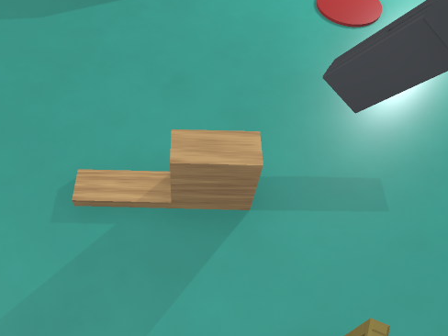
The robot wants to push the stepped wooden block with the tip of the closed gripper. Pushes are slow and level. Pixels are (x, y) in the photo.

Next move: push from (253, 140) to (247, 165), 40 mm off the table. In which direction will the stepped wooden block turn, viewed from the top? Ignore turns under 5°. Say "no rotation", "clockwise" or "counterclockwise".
clockwise
